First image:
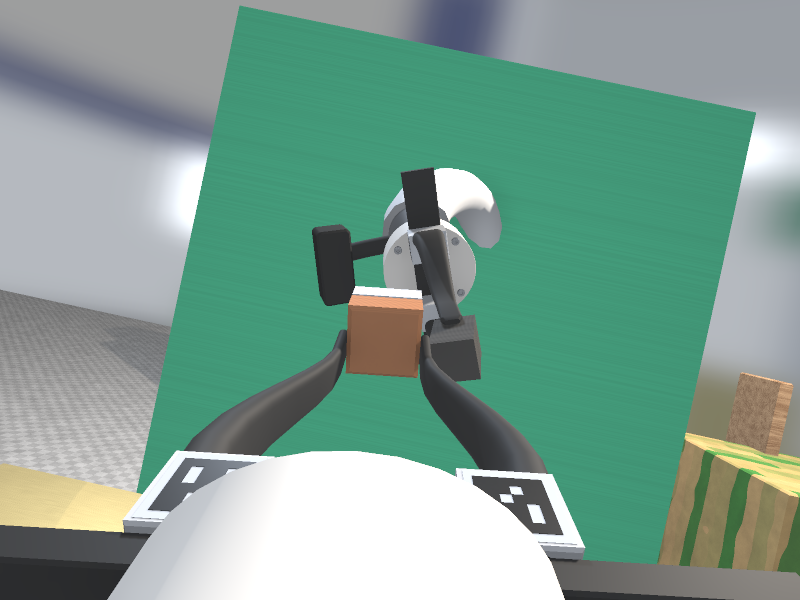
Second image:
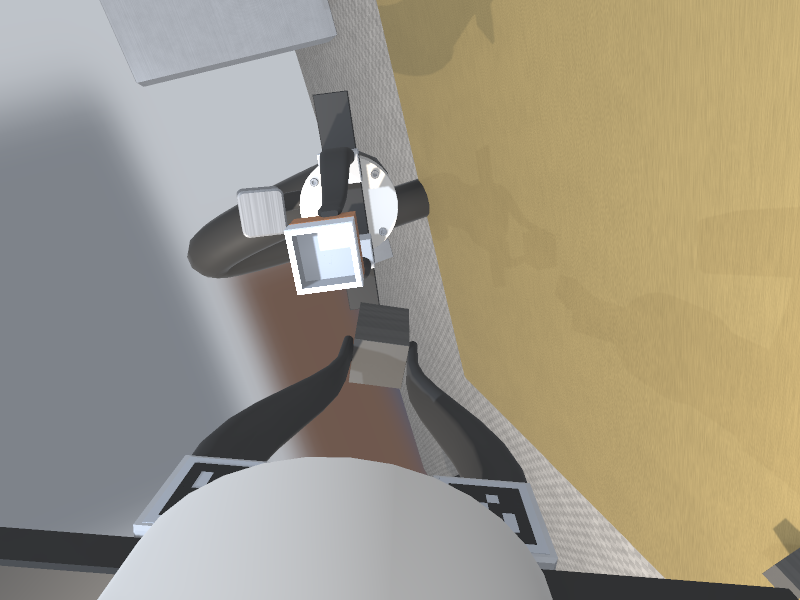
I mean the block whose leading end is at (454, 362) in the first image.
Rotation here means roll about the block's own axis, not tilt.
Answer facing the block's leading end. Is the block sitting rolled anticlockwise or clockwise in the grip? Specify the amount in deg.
Anticlockwise, 4°
